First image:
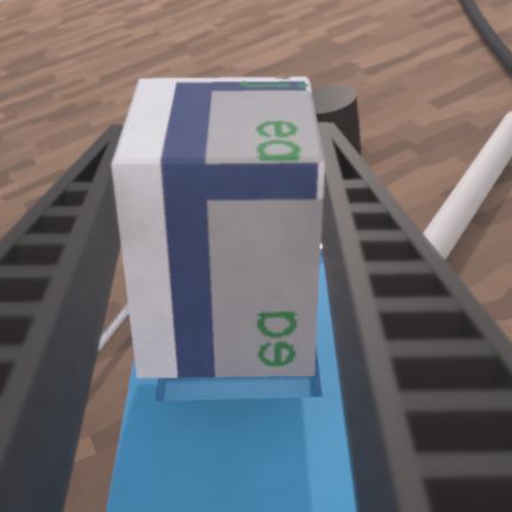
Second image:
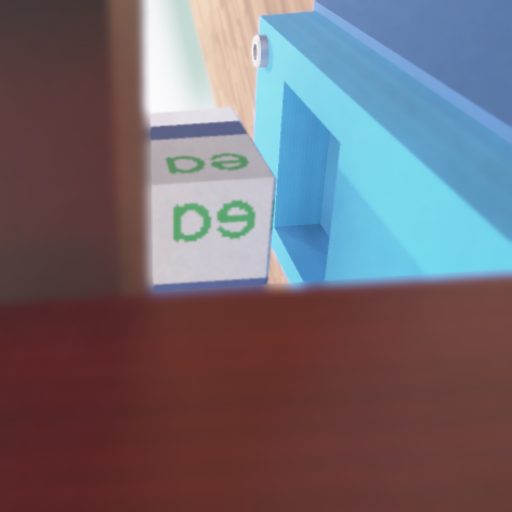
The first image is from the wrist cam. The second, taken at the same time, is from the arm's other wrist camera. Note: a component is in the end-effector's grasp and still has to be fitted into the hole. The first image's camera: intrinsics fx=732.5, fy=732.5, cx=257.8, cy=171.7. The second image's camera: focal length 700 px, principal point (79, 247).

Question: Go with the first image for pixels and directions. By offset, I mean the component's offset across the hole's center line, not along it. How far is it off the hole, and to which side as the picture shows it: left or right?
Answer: 2.0 mm to the left
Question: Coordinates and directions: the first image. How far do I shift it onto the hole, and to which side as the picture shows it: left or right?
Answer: 2.0 mm to the right
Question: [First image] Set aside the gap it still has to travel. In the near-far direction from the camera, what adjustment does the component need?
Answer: Move it farther from the camera.
